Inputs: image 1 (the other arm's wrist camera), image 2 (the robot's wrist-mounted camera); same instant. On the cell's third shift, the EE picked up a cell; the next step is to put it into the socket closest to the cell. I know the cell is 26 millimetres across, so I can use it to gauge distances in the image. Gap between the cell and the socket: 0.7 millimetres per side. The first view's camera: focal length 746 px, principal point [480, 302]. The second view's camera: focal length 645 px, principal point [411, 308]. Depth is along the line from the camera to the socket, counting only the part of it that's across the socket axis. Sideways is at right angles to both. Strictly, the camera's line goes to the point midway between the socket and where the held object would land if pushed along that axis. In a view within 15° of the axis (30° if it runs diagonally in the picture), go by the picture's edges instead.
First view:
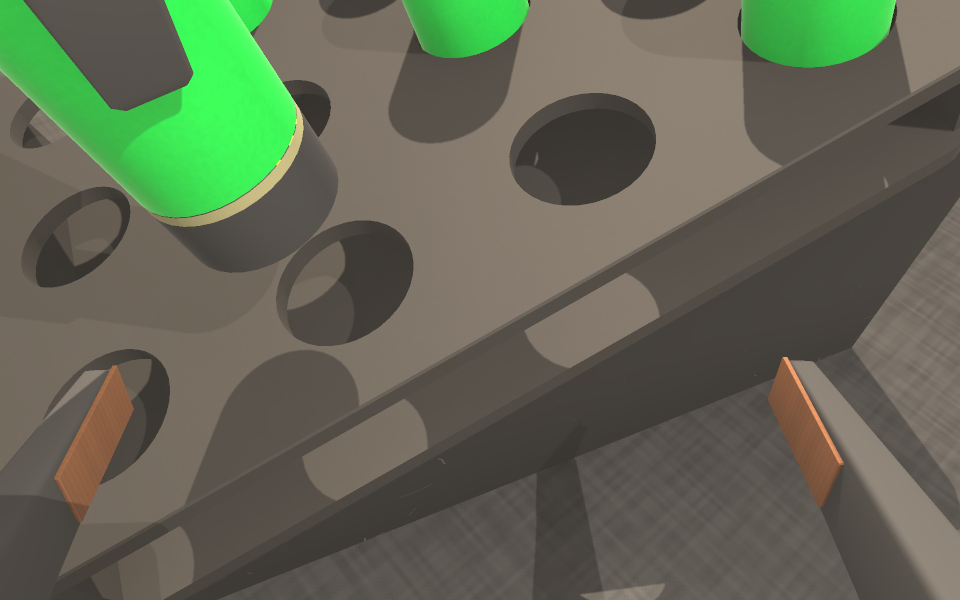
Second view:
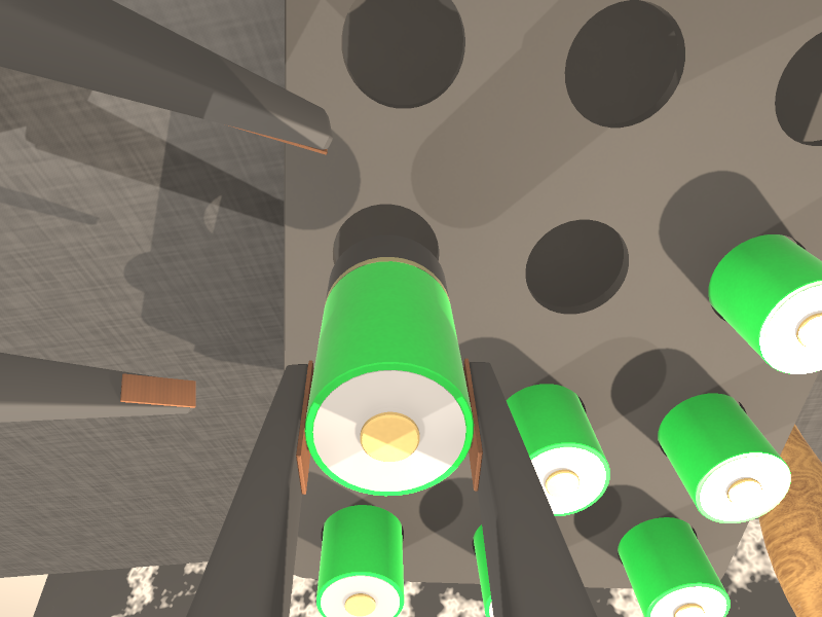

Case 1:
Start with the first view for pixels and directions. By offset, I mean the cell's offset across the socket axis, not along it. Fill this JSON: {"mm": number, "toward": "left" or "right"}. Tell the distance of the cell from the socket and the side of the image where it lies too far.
{"mm": 2.5, "toward": "left"}
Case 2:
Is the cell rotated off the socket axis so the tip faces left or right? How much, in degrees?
0°
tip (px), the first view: [263, 204]
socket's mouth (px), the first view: [343, 280]
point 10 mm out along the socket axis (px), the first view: [319, 249]
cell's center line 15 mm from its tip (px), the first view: [208, 139]
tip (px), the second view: [387, 289]
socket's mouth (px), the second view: [386, 255]
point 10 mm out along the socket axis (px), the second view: [386, 271]
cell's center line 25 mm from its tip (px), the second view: [388, 348]
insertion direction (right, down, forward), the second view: [-0.04, -0.47, 0.88]
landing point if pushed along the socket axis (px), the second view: [386, 245]
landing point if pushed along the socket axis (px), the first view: [331, 287]
